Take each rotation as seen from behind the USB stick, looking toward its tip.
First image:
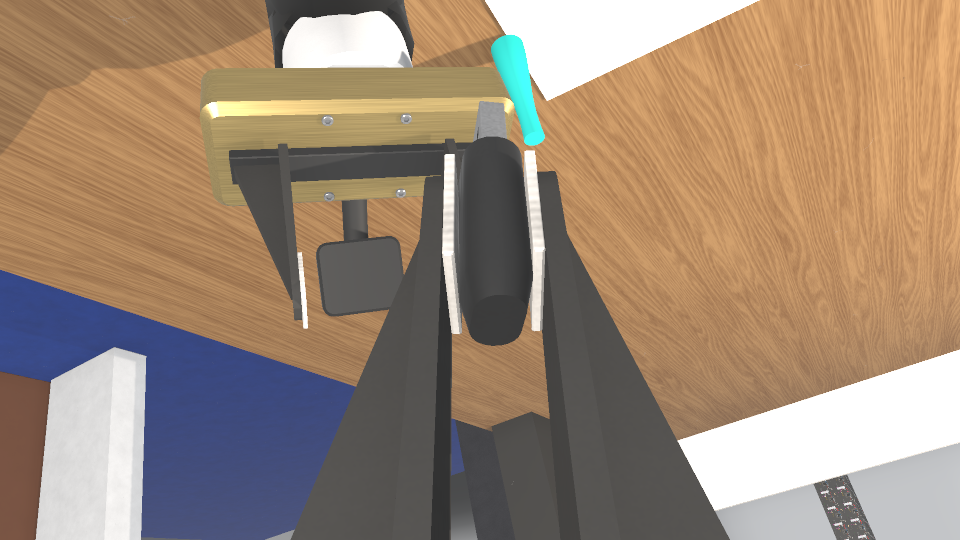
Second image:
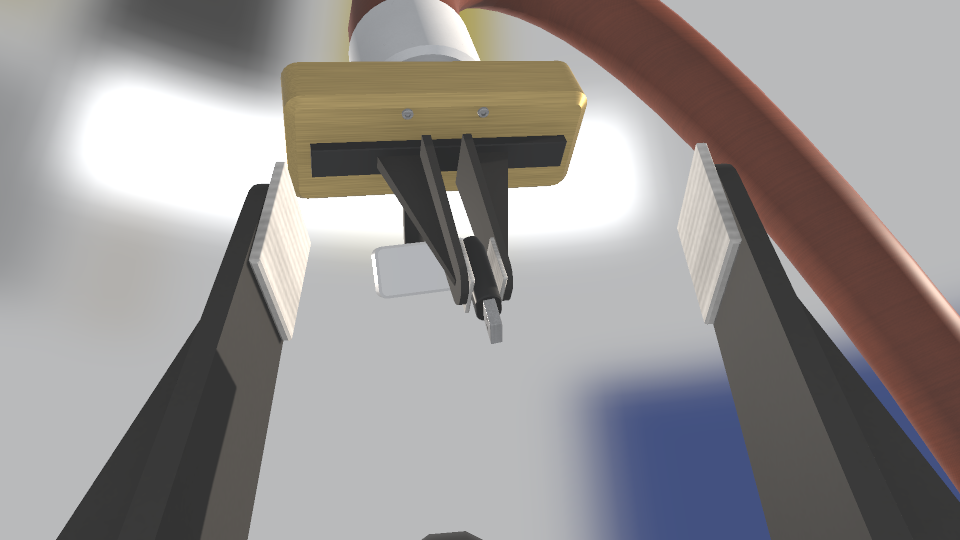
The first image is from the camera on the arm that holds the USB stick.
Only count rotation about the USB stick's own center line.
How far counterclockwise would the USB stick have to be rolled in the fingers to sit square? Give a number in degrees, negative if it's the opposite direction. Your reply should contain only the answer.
10
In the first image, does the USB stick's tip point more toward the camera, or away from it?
Away
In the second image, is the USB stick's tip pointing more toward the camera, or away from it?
Toward
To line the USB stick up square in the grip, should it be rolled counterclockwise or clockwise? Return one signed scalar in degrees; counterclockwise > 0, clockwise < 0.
10
